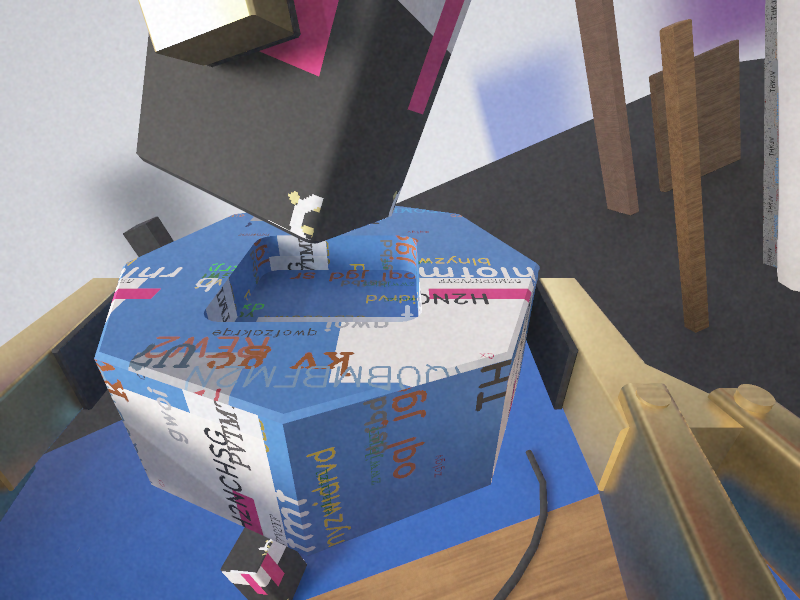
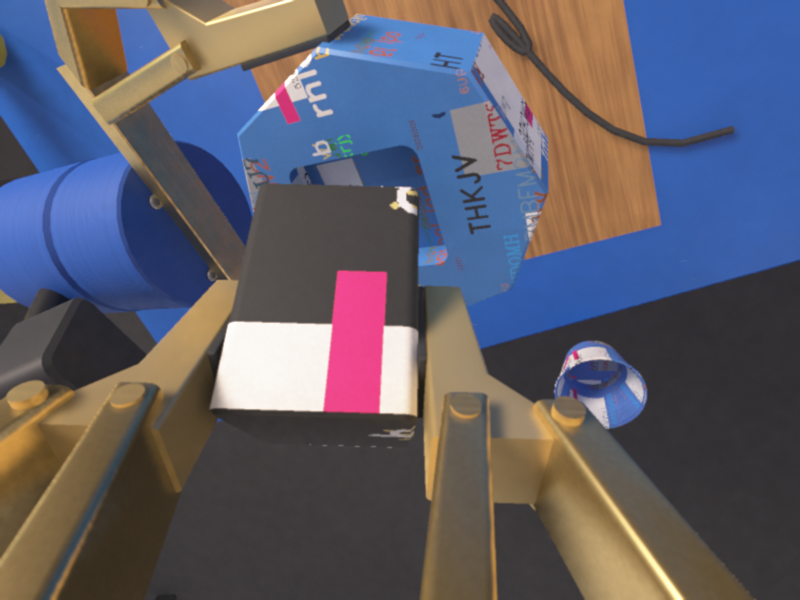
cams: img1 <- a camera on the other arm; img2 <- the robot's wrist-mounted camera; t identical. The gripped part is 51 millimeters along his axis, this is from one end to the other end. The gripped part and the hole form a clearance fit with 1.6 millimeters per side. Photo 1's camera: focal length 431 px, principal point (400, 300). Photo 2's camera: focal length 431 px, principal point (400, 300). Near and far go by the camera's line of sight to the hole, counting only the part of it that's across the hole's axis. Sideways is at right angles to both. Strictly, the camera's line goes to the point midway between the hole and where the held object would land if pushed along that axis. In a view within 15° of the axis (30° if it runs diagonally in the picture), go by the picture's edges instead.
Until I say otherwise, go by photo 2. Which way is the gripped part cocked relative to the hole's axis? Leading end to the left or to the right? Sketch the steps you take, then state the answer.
Leading end at (346, 230)
50 mm back along its center line: (326, 428)
If it were straight, that would be at (261, 393)
The difference has a component of 77.2 px to the right
At about 5.16 px/mm, that's 77.2 / 5.16 = 15.0 mm
Its back end leans asin(15.0 / 50) = 17° that way, so its leading end points to the left
=> Left
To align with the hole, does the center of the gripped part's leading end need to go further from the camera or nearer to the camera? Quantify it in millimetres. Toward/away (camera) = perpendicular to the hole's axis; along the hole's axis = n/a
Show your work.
Photo 2: leading end at (346, 230), hole at (370, 218)
Photo 1: leading end at (281, 191), hole at (326, 270)
Let g be the gap along the axis, d the offset away from photo 2's camera, and s the offset to the right in photo 2
s ≈ -4.3 mm
In photo 2 it looks 5.6 mm out along the axis: 0.62 g + 0.78 d + 0.02 s = 5.6
In photo 1 it looks 16.1 mm out along the axis: 0.9 g - 0.36 d + 0.26 s = 16.1
Solving: g = 16.7 mm, d = -6.0 mm
=> 6.0 mm further
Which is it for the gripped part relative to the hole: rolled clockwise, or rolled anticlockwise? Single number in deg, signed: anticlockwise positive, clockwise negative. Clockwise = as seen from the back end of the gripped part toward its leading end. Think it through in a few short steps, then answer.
Across its leading end, its midline runs from (280, 228) to (413, 232)
Matched to the hole, that would run from (290, 242) to (409, 217)
So it's rolled about 21° clockwise
=> -21
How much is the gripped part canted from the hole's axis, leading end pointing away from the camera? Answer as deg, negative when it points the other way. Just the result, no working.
-12
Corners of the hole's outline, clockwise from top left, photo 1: (259, 235), (415, 235), (423, 322), (195, 322)
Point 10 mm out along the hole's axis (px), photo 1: (321, 226)
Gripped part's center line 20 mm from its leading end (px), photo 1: (308, 85)
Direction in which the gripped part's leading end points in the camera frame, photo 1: [-0.35, 0.84, 0.40]
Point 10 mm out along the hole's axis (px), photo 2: (360, 238)
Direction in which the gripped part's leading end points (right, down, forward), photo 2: [0.03, -0.90, 0.44]
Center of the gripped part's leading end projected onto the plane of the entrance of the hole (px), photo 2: (364, 196)
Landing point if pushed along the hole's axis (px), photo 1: (292, 268)
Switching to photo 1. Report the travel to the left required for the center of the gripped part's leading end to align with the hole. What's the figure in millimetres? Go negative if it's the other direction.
-7.0
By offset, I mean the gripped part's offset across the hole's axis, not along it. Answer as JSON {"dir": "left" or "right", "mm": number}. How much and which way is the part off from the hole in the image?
{"dir": "left", "mm": 7.0}
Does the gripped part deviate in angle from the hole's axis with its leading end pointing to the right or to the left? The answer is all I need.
Left
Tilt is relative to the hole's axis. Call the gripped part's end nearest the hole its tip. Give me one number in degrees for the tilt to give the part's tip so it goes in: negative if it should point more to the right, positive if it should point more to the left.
-21°
